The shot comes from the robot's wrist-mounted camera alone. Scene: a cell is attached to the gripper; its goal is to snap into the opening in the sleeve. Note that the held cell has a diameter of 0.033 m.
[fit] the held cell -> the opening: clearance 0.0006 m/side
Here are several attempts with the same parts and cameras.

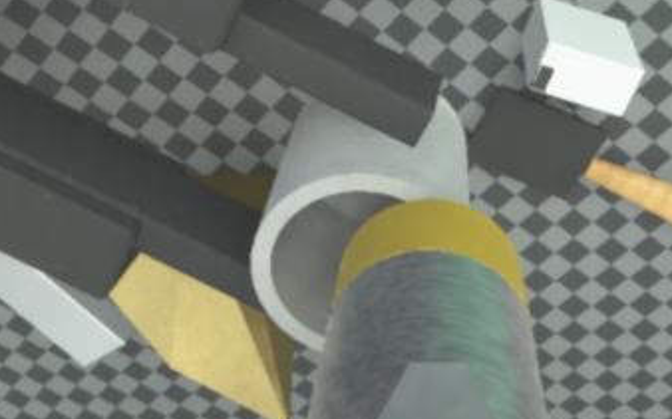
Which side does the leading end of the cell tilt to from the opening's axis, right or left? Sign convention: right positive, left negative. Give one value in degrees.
1
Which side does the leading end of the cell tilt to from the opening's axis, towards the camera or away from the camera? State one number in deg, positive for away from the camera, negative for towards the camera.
6
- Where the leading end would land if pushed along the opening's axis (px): (430,268)
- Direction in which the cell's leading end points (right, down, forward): [0.00, -0.24, 0.97]

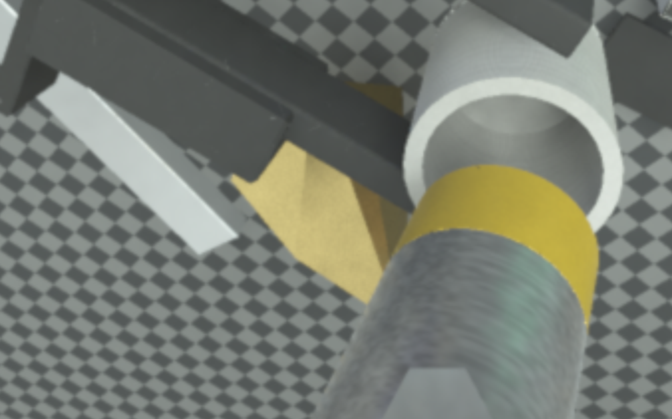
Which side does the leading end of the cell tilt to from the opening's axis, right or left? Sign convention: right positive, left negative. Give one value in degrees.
10
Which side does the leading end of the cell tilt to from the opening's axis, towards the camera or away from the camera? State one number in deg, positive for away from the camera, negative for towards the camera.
0
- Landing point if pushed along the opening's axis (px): (506,194)
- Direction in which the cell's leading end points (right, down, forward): [0.27, -0.39, 0.88]

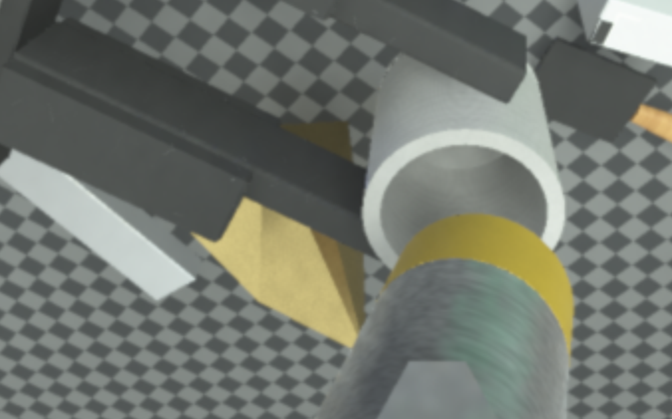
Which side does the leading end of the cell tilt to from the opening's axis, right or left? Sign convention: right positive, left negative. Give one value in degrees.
10
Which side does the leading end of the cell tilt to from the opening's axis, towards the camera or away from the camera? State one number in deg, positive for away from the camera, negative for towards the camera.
14
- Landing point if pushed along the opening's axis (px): (475,222)
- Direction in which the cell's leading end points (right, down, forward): [0.20, -0.17, 0.97]

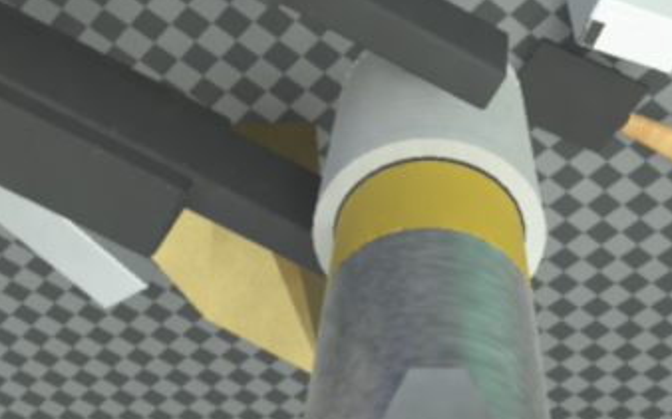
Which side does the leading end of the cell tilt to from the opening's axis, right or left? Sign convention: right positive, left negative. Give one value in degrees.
0
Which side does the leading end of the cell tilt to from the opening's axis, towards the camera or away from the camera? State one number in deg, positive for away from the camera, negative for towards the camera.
0
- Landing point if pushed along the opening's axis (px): (429,237)
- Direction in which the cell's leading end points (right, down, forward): [0.00, -0.41, 0.91]

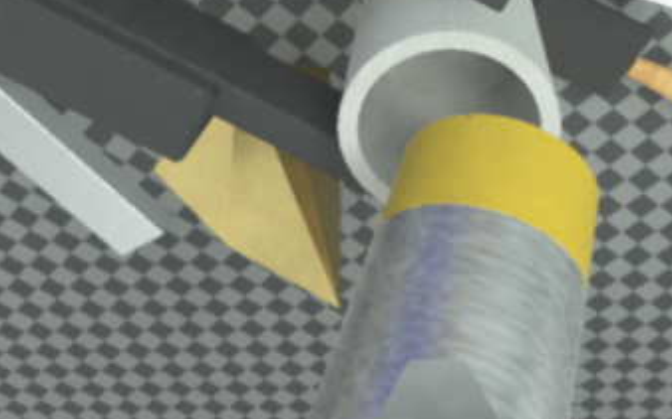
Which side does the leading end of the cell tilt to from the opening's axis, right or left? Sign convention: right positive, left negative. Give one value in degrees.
15
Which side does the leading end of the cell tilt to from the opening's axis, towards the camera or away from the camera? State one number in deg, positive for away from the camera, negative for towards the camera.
-15
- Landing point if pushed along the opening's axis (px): (492,129)
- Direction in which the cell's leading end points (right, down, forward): [0.24, -0.63, 0.74]

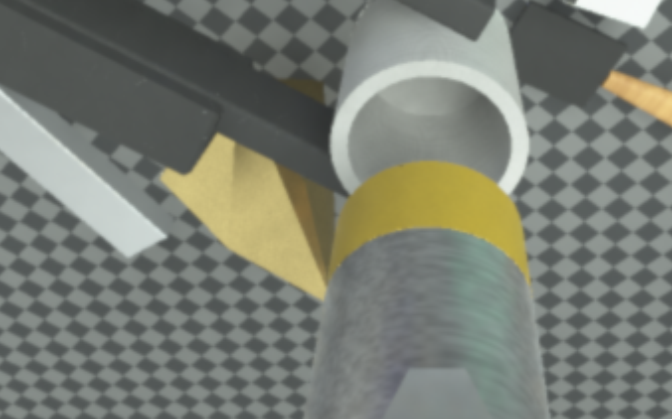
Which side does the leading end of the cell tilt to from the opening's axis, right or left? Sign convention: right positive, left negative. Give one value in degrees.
0
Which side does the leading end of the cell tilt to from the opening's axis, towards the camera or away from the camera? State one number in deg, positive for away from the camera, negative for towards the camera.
0
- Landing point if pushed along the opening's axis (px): (429,148)
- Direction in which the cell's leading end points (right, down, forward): [0.00, -0.41, 0.91]
